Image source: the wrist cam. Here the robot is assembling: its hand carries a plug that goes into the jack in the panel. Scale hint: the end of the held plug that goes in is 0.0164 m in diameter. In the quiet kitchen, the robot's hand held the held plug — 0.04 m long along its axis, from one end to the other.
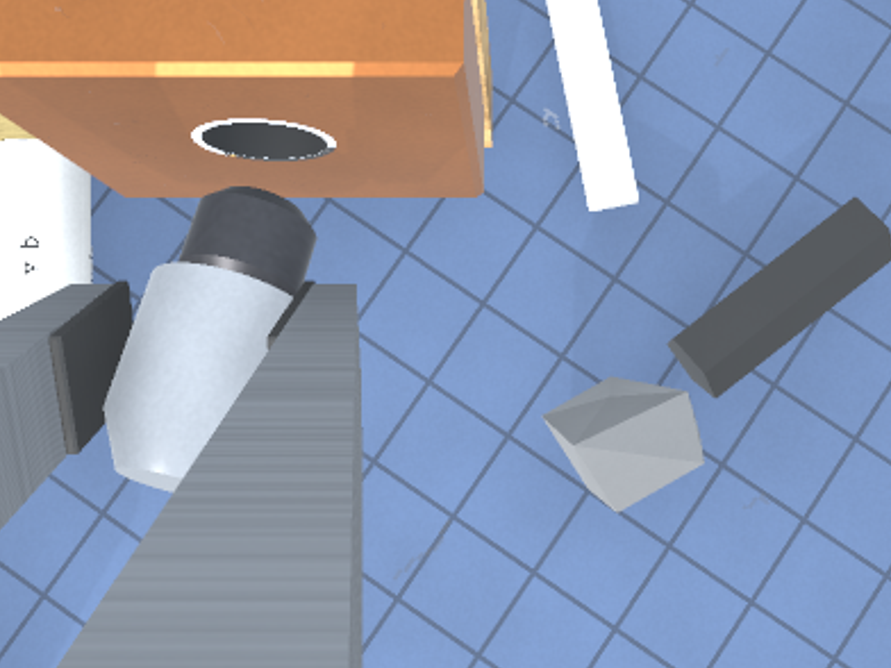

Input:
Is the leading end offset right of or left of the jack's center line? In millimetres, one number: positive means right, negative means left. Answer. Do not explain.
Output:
0.0
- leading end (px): (263,207)
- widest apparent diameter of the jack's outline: 127 px
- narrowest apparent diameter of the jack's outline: 36 px
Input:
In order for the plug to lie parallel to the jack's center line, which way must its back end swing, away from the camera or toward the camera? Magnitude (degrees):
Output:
away, 10.3°
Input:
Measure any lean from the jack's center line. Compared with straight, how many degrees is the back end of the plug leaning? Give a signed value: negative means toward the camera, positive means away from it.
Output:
-10.3°
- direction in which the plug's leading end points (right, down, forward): [0.20, -0.92, 0.34]
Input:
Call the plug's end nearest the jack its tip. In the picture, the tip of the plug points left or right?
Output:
right
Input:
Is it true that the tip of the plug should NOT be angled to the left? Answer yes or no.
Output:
no
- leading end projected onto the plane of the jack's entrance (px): (265,150)
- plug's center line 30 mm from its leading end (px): (195,411)
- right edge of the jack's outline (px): (327,145)
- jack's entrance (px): (265,141)
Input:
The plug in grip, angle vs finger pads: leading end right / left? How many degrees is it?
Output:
right, 11.8°
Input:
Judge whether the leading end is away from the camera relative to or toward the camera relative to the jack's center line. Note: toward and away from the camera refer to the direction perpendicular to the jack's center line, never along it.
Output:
away
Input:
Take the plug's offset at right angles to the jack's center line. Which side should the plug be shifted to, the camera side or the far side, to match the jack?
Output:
The camera side, 4.5 mm.
